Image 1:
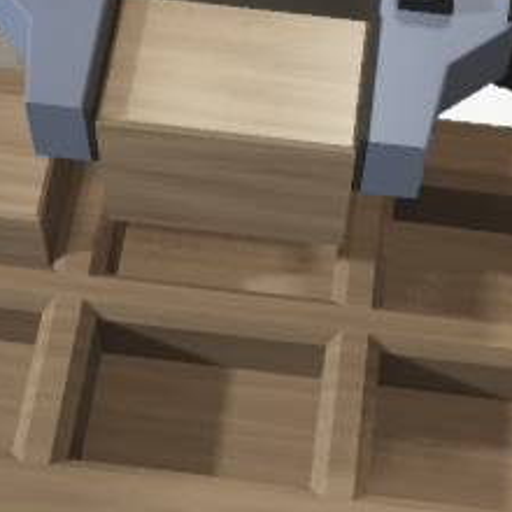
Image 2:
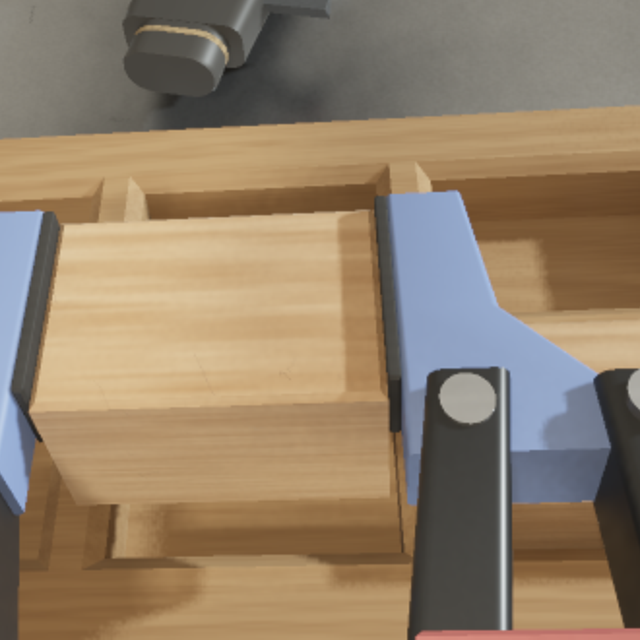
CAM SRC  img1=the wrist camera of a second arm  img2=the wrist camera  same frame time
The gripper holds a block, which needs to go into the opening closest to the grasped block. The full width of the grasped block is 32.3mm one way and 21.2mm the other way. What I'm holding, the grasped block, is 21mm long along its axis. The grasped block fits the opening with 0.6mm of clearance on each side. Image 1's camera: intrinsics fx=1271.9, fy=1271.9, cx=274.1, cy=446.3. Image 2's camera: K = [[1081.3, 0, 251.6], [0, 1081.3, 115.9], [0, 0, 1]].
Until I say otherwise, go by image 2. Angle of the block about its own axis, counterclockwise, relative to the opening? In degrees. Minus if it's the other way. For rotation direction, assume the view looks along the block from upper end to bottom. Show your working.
Across its bottom, its midline runs from (95, 414) to (377, 405)
Matched to the opening, that would run from (95, 414) to (377, 405)
So it's rolled about 0°
So: 0

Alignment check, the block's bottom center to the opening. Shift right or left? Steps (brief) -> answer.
Bottom at (234, 409), opening at (252, 452)
Gap along the axis ≈ 10.6 mm
Pushed straight in, it lands at (244, 453)
Its miss has a component of 8.3 px left
Scale that way ≈ 8.58 px/mm
Offset = 8.3 / 8.58 = 1.0 mm
So: Right

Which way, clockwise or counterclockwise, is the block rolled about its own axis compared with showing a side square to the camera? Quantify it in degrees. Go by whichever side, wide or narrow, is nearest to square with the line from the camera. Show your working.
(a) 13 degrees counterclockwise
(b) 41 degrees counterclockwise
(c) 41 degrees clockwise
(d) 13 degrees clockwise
Across its bottom, its midline runs from (95, 414) to (377, 405)
Square to the camera, that would run from (95, 444) to (371, 376)
So it's rolled about 13° clockwise
So: d
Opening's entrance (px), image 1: (228, 216)
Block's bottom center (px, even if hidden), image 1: (235, 172)
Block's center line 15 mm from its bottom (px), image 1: (235, 102)
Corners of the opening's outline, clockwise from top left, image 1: (128, 142), (346, 168), (332, 293), (103, 266)
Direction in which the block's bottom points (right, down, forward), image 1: [-0.04, 0.42, 0.91]
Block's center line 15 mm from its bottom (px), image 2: (218, 337)
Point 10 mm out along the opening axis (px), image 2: (244, 411)
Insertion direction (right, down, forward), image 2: [0.10, 0.68, 0.73]
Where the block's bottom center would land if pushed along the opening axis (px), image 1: (234, 216)
